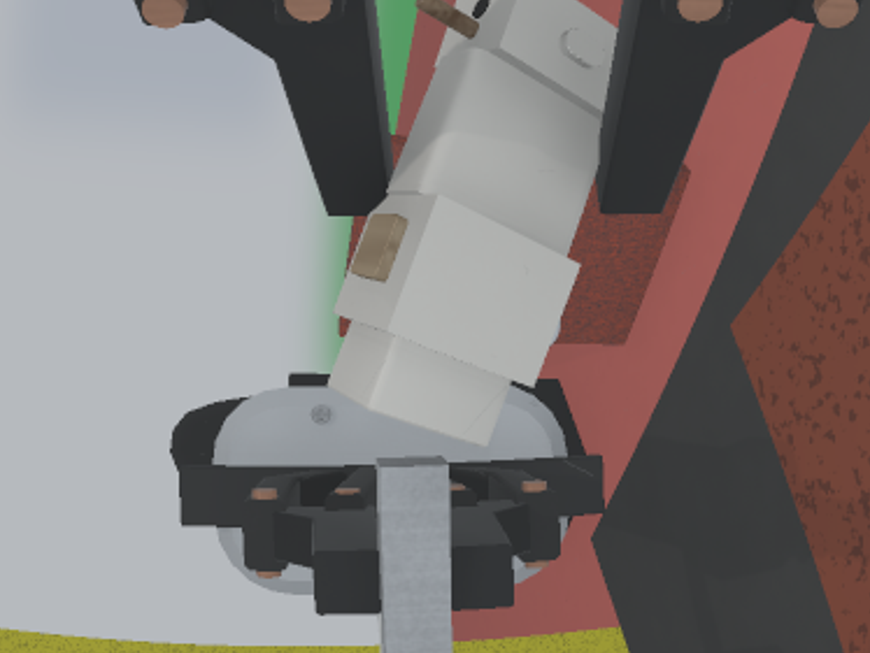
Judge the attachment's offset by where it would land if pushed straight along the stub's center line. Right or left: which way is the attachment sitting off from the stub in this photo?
left
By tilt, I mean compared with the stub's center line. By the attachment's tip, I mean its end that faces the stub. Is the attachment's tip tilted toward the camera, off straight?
Yes.
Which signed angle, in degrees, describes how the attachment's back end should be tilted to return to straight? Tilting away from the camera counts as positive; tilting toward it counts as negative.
-5°
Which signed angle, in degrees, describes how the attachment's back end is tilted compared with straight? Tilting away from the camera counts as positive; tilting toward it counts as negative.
+5°
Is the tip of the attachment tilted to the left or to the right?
The tip is tilted to the left.
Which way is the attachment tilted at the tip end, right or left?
Left
